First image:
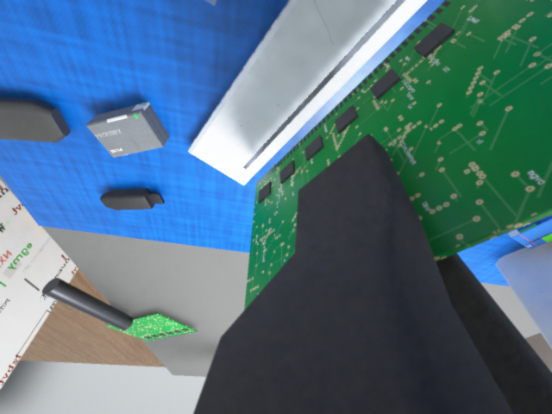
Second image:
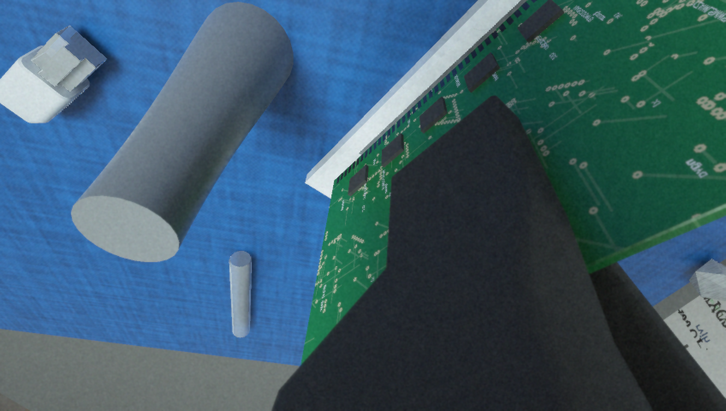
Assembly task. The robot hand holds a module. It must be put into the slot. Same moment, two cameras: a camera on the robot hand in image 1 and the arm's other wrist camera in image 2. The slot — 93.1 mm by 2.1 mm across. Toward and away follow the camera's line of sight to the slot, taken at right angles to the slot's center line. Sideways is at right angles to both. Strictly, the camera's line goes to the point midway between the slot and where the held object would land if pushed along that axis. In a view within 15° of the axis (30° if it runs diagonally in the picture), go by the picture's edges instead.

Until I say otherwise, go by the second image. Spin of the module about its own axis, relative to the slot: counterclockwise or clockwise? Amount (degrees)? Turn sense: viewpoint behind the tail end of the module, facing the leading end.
0°

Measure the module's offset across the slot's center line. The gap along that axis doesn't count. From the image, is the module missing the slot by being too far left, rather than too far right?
Yes

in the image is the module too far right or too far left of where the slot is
too far left

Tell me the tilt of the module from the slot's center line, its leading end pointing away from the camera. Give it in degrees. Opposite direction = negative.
+1

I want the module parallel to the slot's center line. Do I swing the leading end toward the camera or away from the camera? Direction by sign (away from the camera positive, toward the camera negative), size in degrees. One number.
-1

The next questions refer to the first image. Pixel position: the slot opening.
[309, 98]

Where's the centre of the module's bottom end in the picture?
[333, 110]

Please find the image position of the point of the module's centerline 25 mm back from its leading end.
[345, 149]

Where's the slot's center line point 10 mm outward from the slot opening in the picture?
[311, 109]

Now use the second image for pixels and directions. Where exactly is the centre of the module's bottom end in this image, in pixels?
[442, 82]

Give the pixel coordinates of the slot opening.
[465, 57]

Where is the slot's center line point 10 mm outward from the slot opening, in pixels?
[471, 73]

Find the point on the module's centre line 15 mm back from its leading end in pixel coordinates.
[449, 111]

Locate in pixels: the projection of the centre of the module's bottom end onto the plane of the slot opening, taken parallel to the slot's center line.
[437, 61]

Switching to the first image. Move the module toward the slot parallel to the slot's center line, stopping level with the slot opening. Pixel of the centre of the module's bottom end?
[329, 96]
